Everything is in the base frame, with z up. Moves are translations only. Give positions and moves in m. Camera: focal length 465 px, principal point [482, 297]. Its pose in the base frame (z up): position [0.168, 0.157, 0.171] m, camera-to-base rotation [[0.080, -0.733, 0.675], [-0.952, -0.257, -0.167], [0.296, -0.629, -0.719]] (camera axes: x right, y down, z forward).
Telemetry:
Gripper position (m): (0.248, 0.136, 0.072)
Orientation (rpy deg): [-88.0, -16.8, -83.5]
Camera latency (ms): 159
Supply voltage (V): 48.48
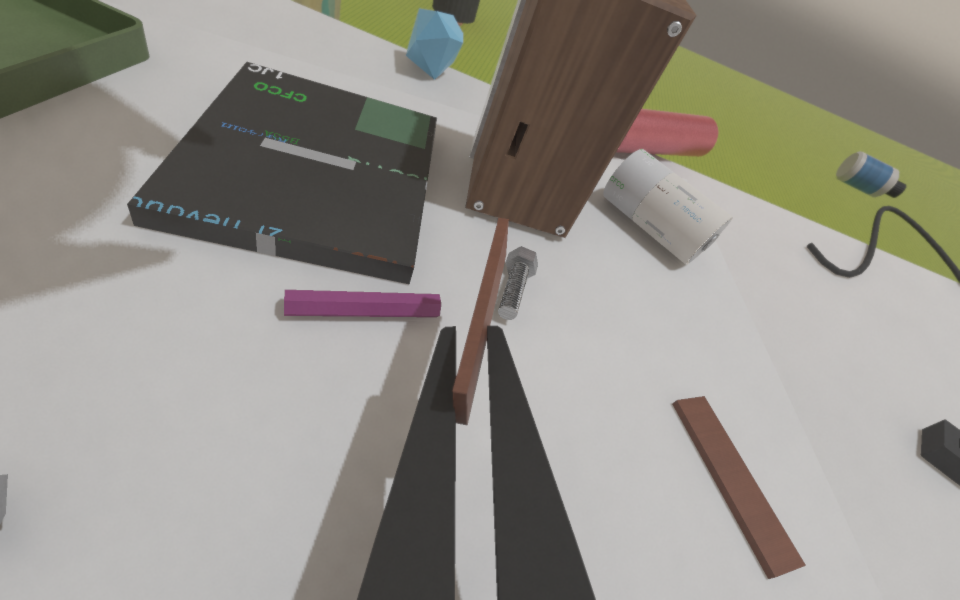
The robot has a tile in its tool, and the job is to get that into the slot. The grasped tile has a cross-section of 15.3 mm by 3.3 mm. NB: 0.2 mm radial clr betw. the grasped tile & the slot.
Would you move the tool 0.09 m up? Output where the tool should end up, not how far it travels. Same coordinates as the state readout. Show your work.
Now at (0.248, 0.136, 0.072)
Move by (0.000, 0.000, 0.090)
x: 0.248 + 0.000 = 0.248
y: 0.136 + 0.000 = 0.136
z: 0.072 + 0.090 = 0.162
Answer: (0.248, 0.136, 0.162)
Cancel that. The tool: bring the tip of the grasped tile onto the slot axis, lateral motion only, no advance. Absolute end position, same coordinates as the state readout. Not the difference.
(0.248, 0.133, 0.071)
